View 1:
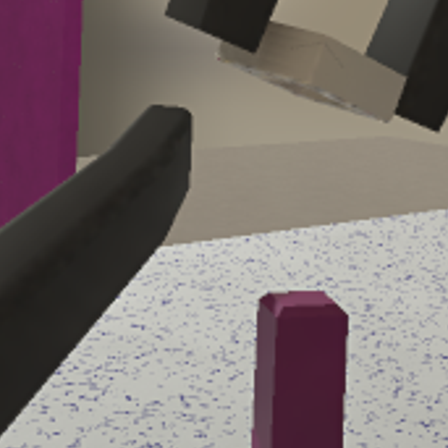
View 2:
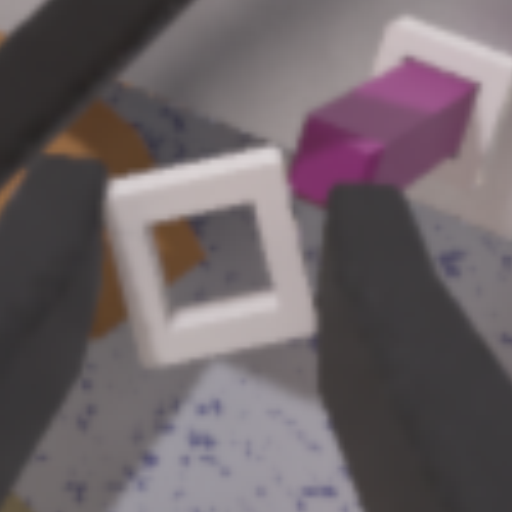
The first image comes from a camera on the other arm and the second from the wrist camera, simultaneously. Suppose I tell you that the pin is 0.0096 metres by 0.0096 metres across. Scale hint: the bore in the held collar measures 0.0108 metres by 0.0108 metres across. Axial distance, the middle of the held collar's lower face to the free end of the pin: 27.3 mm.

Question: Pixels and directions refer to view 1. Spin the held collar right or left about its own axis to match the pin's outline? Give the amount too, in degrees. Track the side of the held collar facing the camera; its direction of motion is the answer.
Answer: Left, 30 degrees
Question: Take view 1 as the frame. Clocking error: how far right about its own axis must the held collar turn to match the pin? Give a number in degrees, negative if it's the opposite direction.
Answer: -30
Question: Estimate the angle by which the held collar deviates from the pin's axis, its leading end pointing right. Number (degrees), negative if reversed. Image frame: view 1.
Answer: -18
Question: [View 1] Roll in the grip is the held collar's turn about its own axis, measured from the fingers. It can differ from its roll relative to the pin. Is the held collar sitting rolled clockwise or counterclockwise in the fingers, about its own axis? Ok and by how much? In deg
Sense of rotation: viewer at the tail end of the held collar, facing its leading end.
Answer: Counterclockwise, 18 degrees
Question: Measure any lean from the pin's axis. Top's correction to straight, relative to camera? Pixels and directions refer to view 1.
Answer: 9° toward the camera.
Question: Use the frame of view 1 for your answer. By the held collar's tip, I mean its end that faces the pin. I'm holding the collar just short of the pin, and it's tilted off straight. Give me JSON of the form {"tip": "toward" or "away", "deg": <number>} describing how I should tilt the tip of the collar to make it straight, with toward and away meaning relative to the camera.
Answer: {"tip": "away", "deg": 9}
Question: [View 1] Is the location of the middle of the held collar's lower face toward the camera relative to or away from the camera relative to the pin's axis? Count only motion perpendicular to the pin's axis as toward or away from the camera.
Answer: Toward
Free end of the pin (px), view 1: (302, 298)
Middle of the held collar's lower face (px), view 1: (302, 91)
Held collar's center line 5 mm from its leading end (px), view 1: (316, 54)
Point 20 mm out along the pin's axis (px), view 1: (309, 145)
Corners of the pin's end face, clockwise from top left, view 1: (268, 292), (321, 290), (337, 303), (283, 306)
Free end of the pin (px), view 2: (329, 171)
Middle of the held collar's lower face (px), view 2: (212, 246)
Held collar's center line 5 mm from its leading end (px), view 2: (210, 262)
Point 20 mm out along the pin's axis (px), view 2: (266, 210)
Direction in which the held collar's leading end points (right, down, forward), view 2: [0.03, -0.18, 0.98]
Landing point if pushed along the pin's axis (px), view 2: (303, 188)
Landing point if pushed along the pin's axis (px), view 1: (293, 304)
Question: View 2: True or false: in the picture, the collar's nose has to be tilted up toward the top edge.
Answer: False
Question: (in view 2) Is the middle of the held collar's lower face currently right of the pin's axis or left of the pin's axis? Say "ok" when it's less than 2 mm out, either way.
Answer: Left
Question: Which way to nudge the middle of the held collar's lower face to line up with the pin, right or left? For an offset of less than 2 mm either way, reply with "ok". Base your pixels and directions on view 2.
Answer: Right
